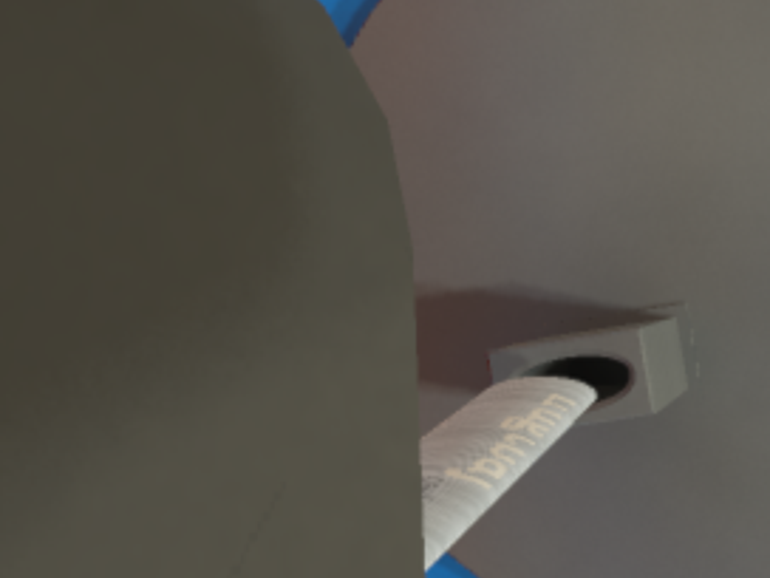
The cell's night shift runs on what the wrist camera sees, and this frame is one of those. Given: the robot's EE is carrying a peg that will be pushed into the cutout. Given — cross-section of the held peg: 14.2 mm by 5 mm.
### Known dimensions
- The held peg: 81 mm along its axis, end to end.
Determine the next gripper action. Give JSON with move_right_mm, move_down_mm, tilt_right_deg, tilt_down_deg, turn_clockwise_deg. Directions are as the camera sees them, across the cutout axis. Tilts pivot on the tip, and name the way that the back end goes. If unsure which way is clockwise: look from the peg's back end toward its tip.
{"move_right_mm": 0.3, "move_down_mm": 0.0, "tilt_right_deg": 5, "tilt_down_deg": -10, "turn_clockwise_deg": -7}
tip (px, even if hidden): x=541, y=394
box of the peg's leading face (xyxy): [494, 381, 589, 406]
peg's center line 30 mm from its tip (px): x=455, y=468
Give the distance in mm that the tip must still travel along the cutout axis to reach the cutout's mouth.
Hard to tell from nearly end-on: probably 8 to 28 mm. A side view would settle it.
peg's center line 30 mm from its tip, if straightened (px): x=478, y=420
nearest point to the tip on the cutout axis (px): x=544, y=393
